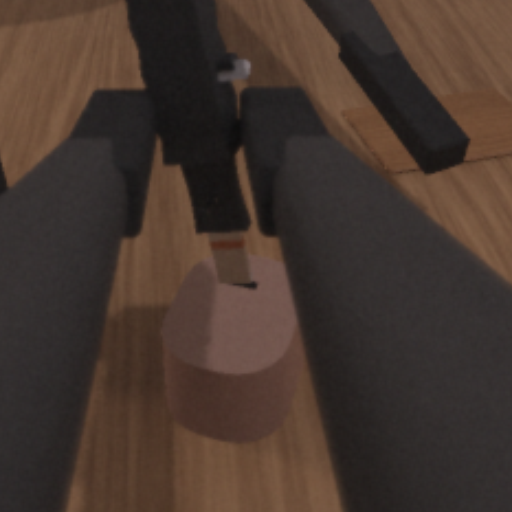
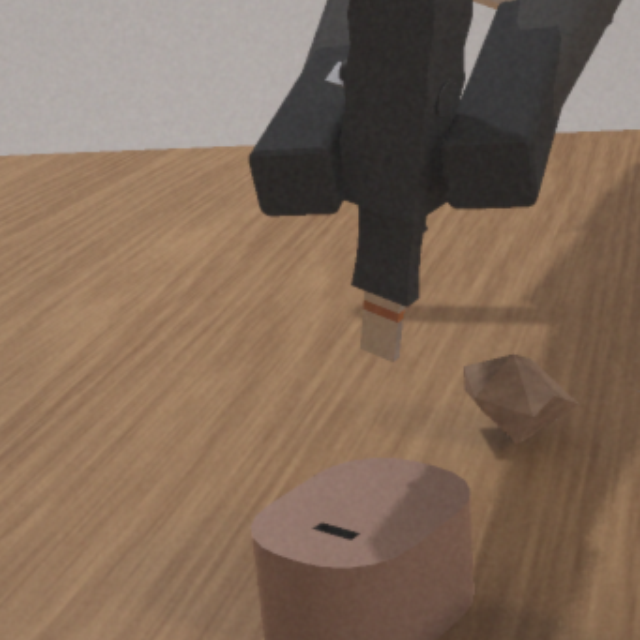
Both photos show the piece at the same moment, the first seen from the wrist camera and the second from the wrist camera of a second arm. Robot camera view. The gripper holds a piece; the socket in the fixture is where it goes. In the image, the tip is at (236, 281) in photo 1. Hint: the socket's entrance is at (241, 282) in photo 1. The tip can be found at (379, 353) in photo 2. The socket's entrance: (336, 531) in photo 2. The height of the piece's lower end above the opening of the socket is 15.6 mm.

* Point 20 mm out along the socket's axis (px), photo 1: (239, 187)
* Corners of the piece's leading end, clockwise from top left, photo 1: (222, 279), (253, 279), (251, 283), (219, 284)
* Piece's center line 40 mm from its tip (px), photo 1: (175, 27)
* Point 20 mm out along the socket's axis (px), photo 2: (322, 372)
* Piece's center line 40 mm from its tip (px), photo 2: (408, 31)
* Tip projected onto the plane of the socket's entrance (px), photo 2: (386, 466)
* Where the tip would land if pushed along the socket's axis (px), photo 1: (238, 361)
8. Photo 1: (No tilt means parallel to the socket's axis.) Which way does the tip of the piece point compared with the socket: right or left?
Right
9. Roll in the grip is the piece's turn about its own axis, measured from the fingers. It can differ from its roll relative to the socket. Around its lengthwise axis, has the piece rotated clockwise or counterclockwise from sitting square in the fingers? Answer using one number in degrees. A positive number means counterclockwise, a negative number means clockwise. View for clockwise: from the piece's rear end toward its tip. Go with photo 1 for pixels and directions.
-19
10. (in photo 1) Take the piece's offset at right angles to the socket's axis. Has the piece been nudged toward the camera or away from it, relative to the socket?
Toward it
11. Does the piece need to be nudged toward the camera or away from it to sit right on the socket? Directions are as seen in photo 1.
Away from it
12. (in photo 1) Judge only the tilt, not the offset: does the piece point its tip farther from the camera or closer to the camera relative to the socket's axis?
Closer
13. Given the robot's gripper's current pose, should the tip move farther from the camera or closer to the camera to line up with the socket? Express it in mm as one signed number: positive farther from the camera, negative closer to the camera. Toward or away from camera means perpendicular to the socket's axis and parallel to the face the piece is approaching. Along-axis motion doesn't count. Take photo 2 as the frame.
-16.6
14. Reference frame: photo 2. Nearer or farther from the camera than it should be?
farther
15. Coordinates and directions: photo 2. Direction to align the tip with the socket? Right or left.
Left
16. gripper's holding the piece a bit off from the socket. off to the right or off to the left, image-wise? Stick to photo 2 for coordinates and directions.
to the right
